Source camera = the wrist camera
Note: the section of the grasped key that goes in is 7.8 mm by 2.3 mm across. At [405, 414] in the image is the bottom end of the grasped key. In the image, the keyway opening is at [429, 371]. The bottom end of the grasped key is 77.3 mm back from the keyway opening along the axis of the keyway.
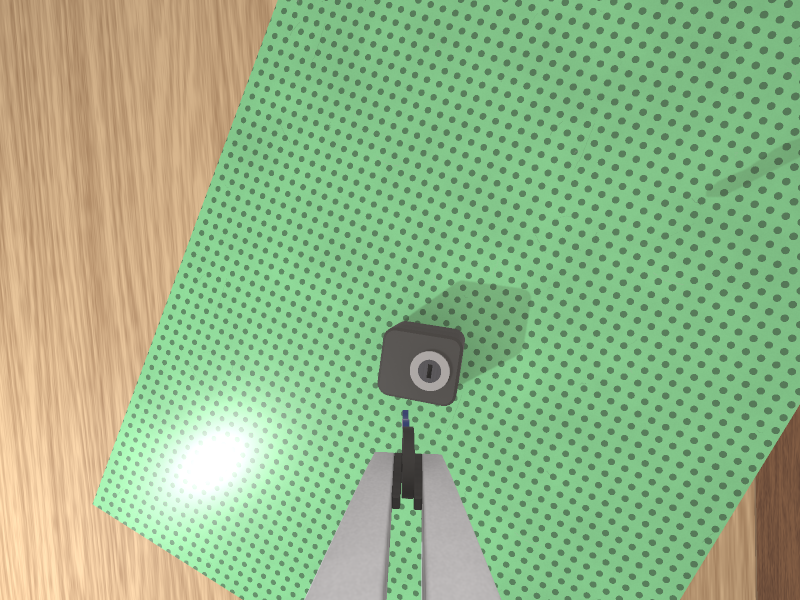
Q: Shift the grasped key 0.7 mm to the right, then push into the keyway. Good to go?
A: No. Tilt the grasped key's rear end 11° to the left, pivoting on its leading end. Twist it 6° clockwise, as seen from its rear end. Then make that move, and slide it straight in.
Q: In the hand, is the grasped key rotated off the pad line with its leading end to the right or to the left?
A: left
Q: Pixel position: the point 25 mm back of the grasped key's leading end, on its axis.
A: [406, 439]
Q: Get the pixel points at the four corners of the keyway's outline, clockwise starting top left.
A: [428, 364], [432, 364], [430, 378], [426, 377]
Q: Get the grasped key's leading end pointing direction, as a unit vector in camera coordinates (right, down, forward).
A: [-0.01, -0.07, 1.00]
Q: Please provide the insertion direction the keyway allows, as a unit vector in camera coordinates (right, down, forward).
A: [0.19, -0.06, 0.98]
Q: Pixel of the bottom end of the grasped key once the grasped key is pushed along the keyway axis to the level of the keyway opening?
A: [428, 370]
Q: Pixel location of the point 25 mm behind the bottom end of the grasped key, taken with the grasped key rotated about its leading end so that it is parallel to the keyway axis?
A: [392, 438]
